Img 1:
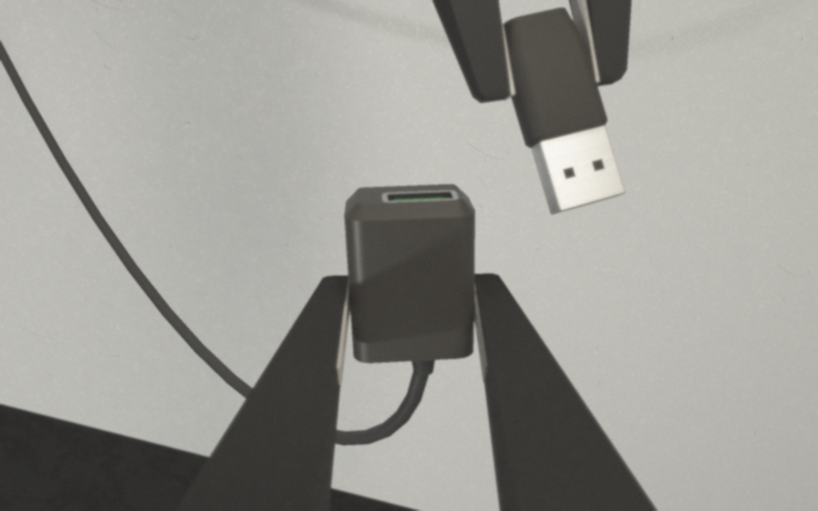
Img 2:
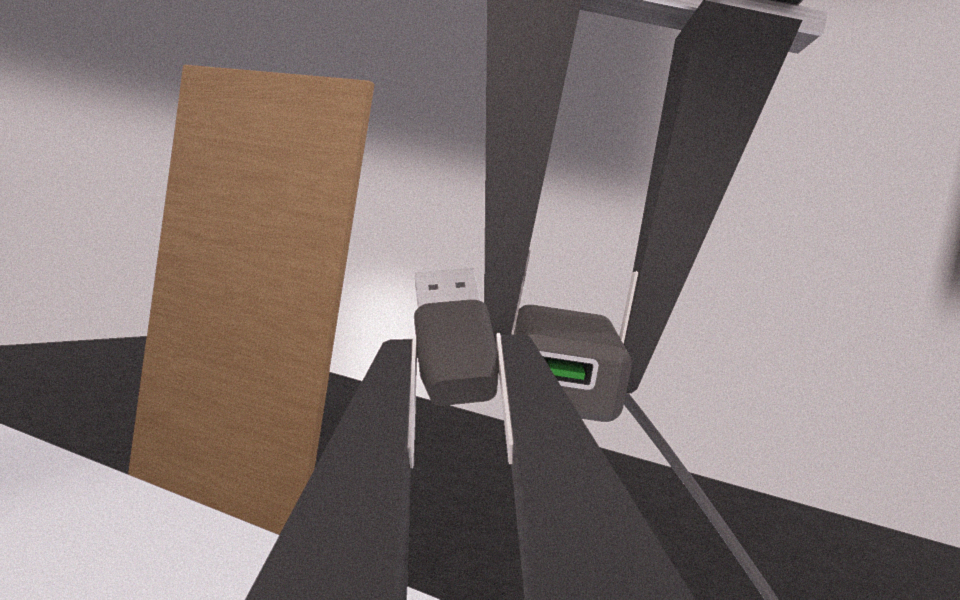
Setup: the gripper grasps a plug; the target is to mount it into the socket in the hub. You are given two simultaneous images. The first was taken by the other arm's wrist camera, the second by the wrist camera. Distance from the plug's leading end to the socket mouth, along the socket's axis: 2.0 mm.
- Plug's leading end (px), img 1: x=587, y=204
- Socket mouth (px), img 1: x=419, y=196
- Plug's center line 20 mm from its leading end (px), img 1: x=553, y=90
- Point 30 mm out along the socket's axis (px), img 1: x=416, y=28
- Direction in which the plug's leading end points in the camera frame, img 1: [0.28, 0.96, -0.04]
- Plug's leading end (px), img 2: x=444, y=278
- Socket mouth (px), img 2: x=562, y=370
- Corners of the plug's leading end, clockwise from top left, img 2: x=414, y=271, x=473, y=266, x=473, y=284, x=415, y=289
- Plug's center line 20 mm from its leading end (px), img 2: x=455, y=342
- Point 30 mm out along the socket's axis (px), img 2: x=574, y=423
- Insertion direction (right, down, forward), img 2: [0.04, -0.21, 0.98]
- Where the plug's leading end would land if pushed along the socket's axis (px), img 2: x=445, y=276
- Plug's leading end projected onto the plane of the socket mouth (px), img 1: x=587, y=215
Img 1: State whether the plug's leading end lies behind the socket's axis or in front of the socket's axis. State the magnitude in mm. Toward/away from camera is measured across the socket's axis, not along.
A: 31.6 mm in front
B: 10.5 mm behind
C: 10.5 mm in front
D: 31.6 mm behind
C
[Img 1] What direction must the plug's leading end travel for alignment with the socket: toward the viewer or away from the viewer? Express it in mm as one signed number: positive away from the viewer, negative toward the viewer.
10.5
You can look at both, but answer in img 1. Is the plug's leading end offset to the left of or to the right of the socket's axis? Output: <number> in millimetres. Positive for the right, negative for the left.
29.6
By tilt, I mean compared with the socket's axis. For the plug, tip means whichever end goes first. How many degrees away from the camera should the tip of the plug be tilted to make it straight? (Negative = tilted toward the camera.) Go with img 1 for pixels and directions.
21.3°
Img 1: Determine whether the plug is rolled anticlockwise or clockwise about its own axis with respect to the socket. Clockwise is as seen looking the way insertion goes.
Anticlockwise
